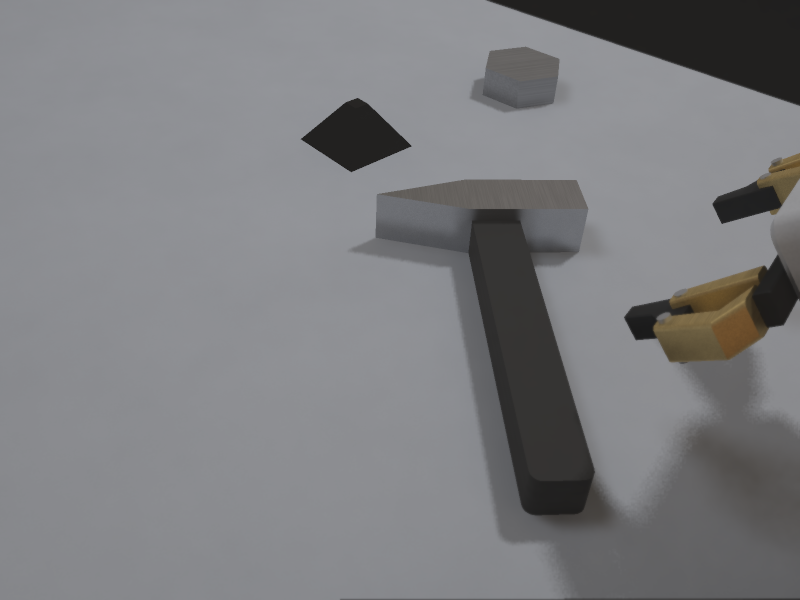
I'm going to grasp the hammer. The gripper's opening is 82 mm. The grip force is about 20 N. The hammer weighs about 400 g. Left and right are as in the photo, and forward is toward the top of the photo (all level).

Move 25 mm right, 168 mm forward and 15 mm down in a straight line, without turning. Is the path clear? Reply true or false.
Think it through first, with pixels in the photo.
Path of the gripper's tip: (680, 261) to (641, 97)
Height above the table: 46 mm to 30 mm
Nothing is in the way.
Answer: true
